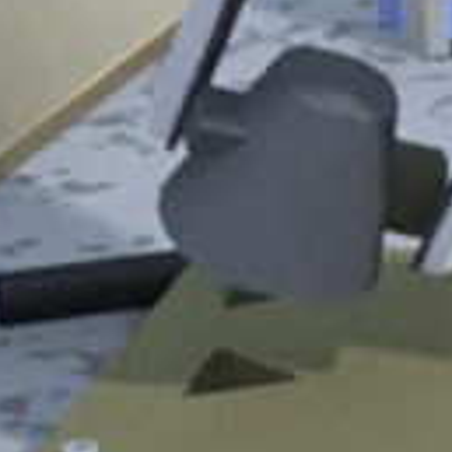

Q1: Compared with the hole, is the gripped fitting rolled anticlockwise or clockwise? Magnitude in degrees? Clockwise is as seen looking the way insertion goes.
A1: Anticlockwise, 24 deg
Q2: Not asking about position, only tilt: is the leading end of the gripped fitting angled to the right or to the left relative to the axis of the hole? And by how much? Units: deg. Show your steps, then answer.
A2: Leading end at (247, 281)
20 mm back along its center line: (310, 143)
If it were straight, that would be at (241, 110)
The difference has a component of 67.1 px to the right
At about 9.31 px/mm, that's 67.1 / 9.31 = 7.2 mm
Its top leans asin(7.2 / 20) = 21° that way, so its leading end points to the left
Answer: Left, 21 deg
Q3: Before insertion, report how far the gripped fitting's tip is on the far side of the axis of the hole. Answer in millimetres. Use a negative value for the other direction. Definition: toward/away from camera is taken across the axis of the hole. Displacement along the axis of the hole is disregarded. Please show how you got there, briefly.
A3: Leading end at (247, 281), hole at (232, 373)
Gap along the axis ≈ 11.4 mm
Pushed straight in, it lands at (251, 375)
Its miss has a component of 3.3 px nearer to the camera
Scale that way ≈ 3.66 px/mm
Offset = 3.3 / 3.66 = 0.9 mm
Answer: -0.9
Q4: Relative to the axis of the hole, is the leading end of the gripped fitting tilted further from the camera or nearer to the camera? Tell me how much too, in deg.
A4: Further, 18 deg
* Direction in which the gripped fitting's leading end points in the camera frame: [-0.39, 0.78, 0.50]
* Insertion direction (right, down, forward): [0.01, 0.95, 0.30]
